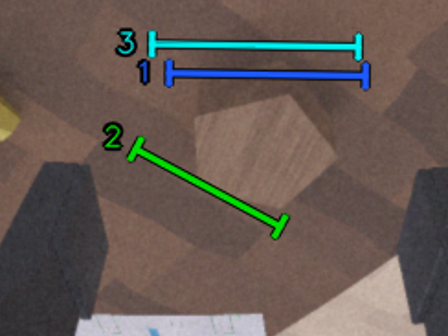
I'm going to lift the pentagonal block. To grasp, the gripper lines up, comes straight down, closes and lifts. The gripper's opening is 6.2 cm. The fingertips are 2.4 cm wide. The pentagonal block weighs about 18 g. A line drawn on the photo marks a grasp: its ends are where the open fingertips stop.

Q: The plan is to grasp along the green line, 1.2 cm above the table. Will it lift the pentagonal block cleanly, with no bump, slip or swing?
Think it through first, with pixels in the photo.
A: Open fingertips: (135, 149) and (280, 226)
Way in: clear.
The fingers overlap it by 0.8 cm from their tips.
They only catch its edge, so the first finger pushes it aside.
Answer: No
